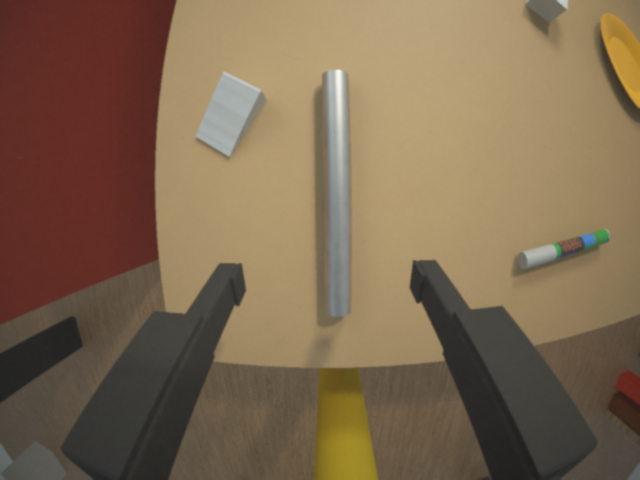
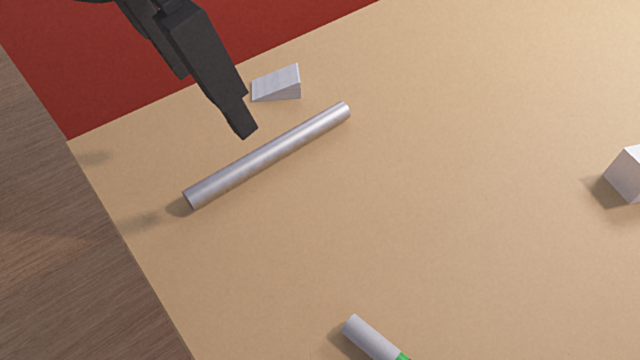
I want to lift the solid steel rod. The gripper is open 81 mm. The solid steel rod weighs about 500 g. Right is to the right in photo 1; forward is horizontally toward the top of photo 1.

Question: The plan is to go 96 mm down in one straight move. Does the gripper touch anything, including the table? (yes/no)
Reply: yes
